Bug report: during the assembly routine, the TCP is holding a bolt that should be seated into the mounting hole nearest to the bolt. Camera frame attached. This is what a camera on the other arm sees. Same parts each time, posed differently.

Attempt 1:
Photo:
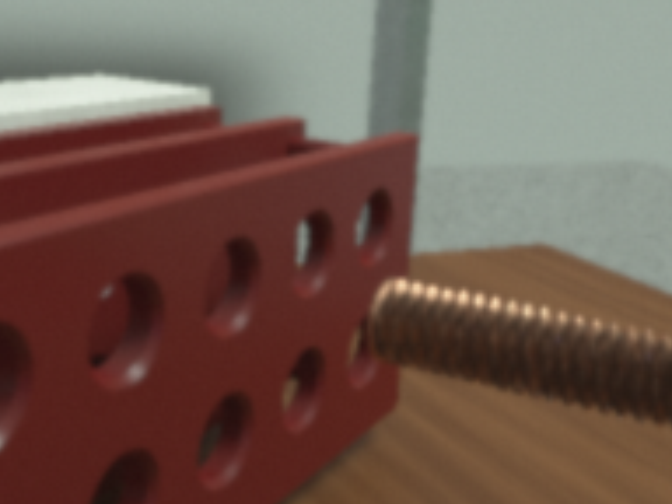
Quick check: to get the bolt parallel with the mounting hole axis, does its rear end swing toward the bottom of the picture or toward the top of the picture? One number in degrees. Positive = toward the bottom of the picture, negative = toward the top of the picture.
0
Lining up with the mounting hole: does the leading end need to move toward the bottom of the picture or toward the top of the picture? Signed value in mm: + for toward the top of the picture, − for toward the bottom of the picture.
0.0
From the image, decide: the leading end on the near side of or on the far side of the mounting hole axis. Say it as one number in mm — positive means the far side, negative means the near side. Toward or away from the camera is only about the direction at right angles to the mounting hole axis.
0.0
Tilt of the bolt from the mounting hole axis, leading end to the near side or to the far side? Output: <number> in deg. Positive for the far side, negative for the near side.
0
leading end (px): (383, 319)
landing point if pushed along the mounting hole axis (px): (233, 286)

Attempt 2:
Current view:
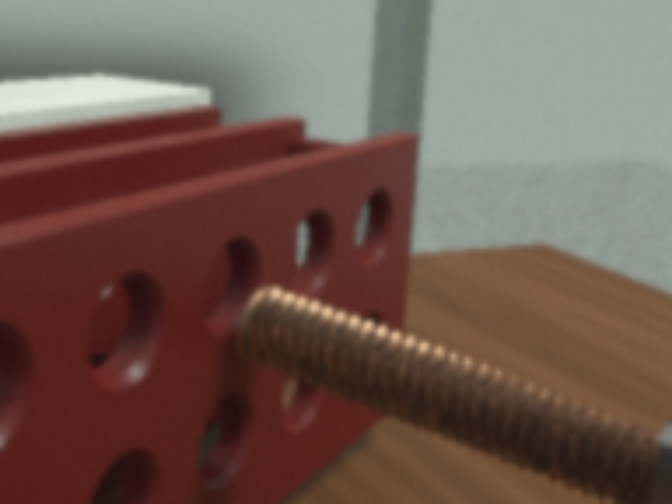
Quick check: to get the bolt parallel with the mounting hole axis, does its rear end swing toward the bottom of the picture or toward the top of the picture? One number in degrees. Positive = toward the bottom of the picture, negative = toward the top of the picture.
-7
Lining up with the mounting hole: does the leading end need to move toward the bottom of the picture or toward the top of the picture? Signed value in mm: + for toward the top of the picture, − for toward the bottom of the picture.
4.4
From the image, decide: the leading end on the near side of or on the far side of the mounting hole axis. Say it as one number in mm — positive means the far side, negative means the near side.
6.2
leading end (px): (256, 321)
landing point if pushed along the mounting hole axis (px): (247, 319)
